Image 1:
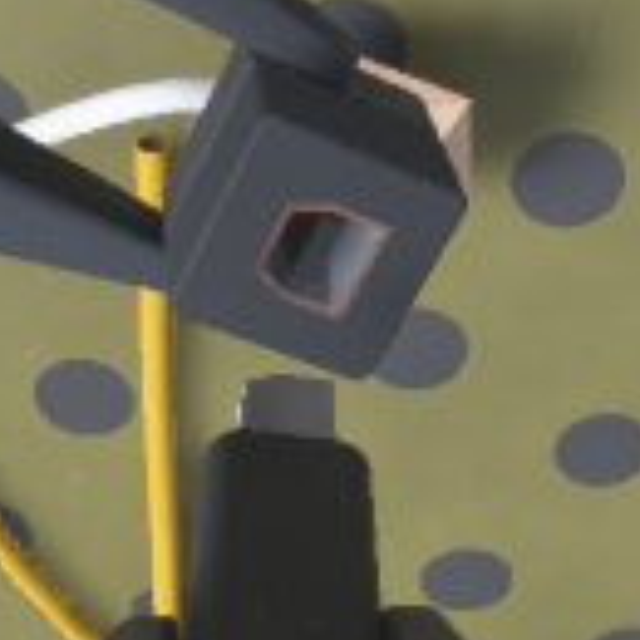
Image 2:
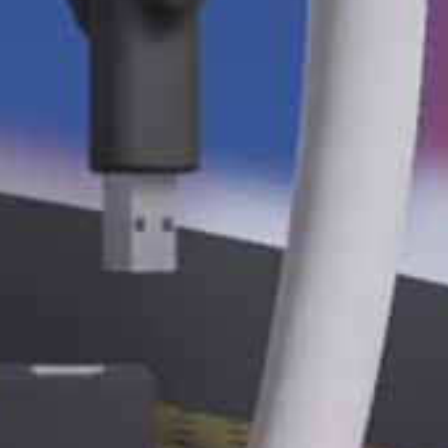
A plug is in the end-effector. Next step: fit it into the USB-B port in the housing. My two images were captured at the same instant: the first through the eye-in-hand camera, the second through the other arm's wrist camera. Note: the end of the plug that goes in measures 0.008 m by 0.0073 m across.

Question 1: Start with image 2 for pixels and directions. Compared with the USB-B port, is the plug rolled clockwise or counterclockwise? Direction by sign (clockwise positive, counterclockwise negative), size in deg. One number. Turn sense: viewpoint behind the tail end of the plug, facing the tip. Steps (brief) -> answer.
Across its tip, its midline runs from (111, 271) to (172, 269)
Matched to the USB-B port, that would run from (110, 270) to (175, 270)
So it's rolled about 18° counterclockwise
Answer: -18
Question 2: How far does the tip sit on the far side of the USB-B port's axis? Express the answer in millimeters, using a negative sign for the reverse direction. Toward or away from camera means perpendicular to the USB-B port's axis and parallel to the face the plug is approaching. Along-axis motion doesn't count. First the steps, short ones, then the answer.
Image 2: tip at (142, 270), USB-B port at (66, 369)
Image 1: tip at (282, 414), USB-B port at (318, 255)
Let g be the gap along the axis, d the offset away from image 2's camera, and s the offset to the right in image 2
s ≈ 9.3 mm
In image 2 it looks 12.2 mm out along the axis: 1.0 g + 0.09 d = 12.2
In image 1 it looks -5.9 mm across the axis (right is positive): 0.78 d - 0.63 s = -5.9
Solving: g = 12.2 mm, d = -0.1 mm
Answer: -0.1
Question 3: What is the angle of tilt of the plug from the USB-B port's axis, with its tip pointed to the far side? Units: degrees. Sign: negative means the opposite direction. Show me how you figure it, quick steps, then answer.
Tip at (142, 270)
30 mm back along its center line: (142, 28)
If it were straight, that would be at (141, 34)
The difference has a component of 7.6 px to the near side
At about 2.41 px/mm, that's 7.6 / 2.41 = 3.2 mm
Its tail end leans asin(3.2 / 30) = 6° that way, so its tip points to the far side
Answer: 6
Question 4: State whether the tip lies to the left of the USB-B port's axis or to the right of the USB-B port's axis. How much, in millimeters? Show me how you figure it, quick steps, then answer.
Tip at (142, 270), USB-B port at (66, 369)
Gap along the axis ≈ 12.2 mm
Pushed straight in, it lands at (142, 369)
Its miss has a component of 75.5 px right
Scale that way ≈ 8.11 px/mm
Offset = 75.5 / 8.11 = 9.3 mm
Answer: 9.3 mm right
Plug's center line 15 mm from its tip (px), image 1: (281, 516)
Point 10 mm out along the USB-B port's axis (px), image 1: (331, 312)
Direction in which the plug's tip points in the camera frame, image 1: [-0.02, -0.50, 0.86]
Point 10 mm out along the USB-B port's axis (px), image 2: (66, 288)
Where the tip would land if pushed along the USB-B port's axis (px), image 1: (270, 339)
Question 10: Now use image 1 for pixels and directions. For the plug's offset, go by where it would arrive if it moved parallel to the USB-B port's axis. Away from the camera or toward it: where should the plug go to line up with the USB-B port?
Toward it
